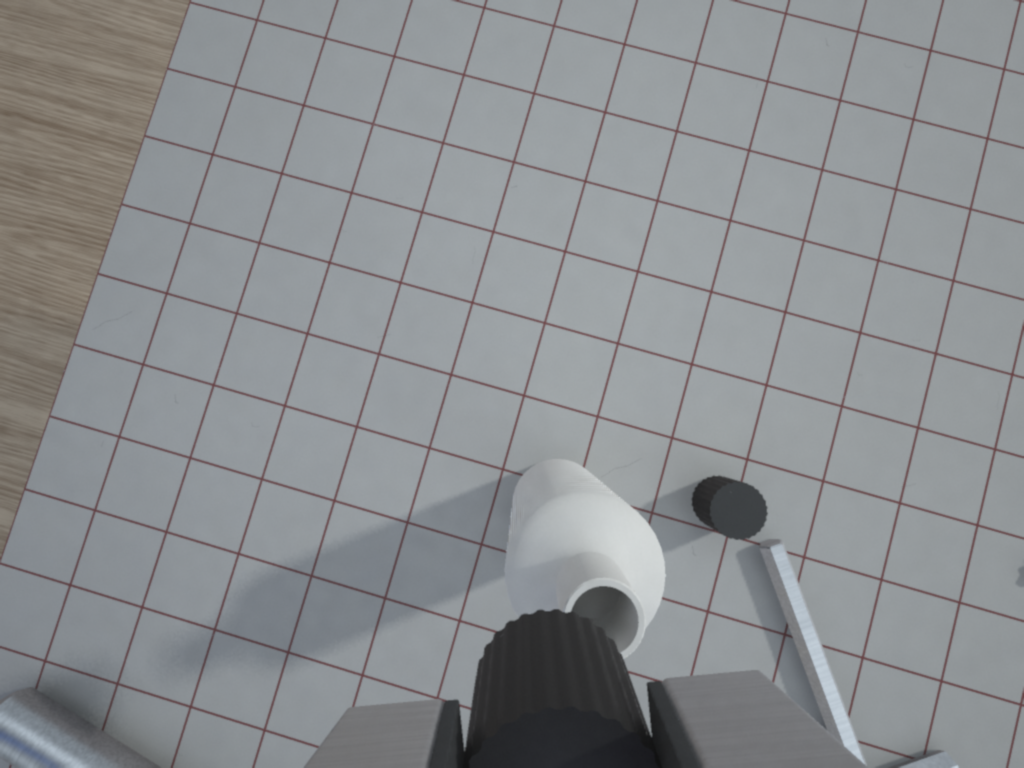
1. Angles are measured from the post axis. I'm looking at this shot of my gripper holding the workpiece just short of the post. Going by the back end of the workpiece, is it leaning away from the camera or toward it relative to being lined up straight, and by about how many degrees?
Away from the camera, 5.3°
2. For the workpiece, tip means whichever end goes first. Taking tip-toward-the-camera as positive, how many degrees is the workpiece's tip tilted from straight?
5.3 degrees
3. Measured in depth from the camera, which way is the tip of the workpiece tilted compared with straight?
Toward the camera
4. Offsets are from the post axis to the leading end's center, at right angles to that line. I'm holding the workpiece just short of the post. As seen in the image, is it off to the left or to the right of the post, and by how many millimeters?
To the left, 8.1 mm
